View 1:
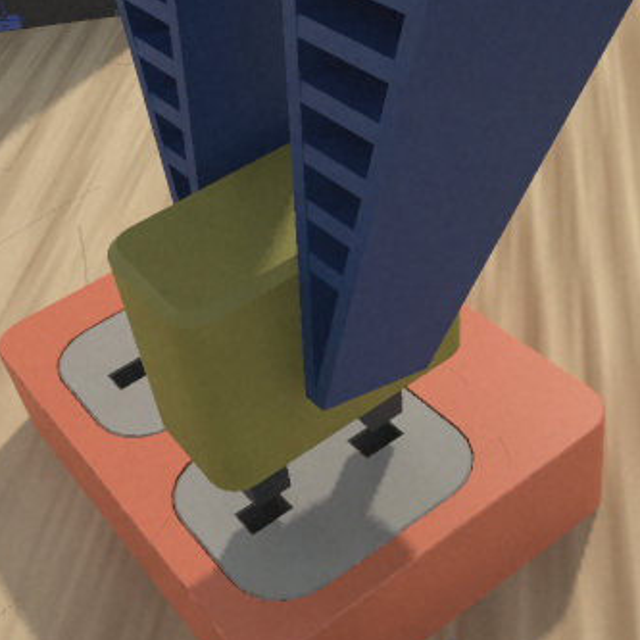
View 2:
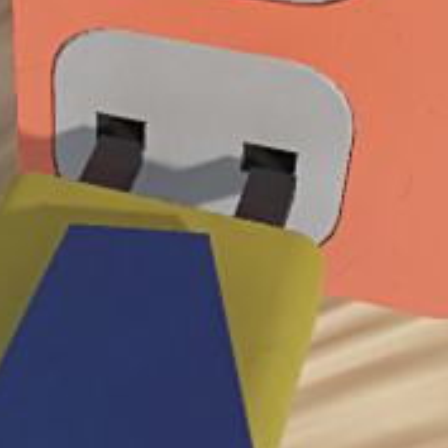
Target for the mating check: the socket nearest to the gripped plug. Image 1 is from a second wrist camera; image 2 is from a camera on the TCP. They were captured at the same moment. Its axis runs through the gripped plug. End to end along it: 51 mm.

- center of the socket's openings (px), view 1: (320, 473)
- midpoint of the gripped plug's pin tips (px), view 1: (324, 452)
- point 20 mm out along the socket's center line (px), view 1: (299, 383)
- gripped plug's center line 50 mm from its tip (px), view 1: (286, 204)
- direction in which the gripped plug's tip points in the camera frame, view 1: [0.10, 0.67, 0.74]
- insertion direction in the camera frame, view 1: [0.16, 0.72, 0.67]
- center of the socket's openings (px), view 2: (193, 146)
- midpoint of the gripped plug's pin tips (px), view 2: (197, 162)
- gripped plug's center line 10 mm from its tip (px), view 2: (176, 211)
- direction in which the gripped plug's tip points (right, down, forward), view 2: [0.39, -0.68, 0.62]
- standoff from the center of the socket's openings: 4 mm
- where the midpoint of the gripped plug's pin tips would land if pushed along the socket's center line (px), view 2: (203, 148)
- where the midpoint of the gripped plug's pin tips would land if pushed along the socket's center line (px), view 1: (328, 467)
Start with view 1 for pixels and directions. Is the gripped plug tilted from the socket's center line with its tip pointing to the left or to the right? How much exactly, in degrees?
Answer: left, 2.5 degrees
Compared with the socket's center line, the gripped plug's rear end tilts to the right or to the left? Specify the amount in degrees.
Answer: right, 2.5 degrees
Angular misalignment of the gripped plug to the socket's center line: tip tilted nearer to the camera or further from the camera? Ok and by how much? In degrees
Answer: further, 5.6 degrees
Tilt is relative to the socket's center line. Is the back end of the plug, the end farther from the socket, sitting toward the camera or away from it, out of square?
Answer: Toward the camera
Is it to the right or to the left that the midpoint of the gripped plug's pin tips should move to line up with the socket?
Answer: left
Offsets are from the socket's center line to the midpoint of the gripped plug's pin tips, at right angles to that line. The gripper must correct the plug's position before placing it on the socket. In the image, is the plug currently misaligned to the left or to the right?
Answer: To the right
